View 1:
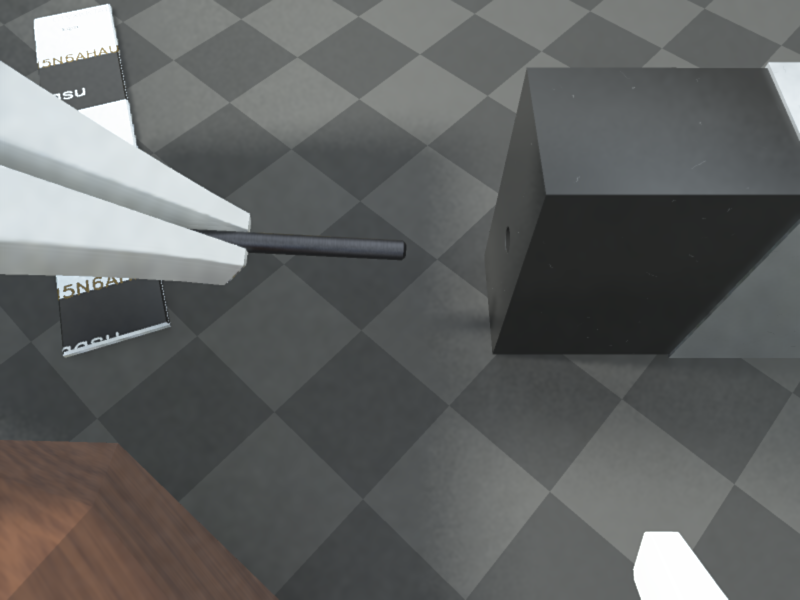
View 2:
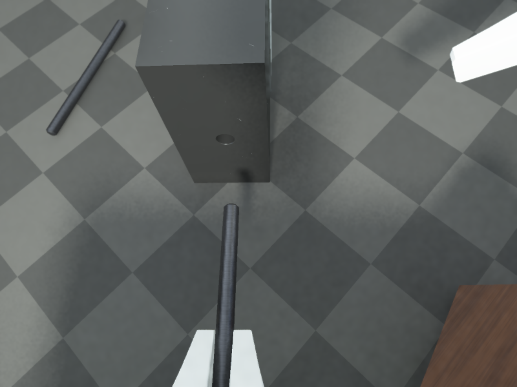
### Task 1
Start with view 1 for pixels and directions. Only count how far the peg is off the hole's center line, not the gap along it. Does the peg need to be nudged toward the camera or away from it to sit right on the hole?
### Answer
Away from it
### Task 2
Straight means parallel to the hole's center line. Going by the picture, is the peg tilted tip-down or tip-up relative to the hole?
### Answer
tip-down
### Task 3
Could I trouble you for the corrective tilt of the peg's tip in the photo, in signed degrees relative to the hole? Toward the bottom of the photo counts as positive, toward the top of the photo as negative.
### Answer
-3°
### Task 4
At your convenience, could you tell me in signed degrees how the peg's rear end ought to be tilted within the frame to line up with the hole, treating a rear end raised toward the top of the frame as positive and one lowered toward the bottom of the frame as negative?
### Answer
-3°
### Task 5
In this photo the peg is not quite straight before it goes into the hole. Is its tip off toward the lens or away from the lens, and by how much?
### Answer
Away from the lens, 5°
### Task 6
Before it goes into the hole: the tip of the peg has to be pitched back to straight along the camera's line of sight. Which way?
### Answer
Toward the lens
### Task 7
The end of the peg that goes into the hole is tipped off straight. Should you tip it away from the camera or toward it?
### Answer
toward
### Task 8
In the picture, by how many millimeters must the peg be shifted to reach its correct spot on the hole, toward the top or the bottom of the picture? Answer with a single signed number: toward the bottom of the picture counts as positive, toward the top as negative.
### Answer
-2 mm
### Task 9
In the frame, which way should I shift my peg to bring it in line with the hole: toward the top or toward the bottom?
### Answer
top
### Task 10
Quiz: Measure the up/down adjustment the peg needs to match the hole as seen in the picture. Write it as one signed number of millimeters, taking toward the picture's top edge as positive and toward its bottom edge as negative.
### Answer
+2 mm
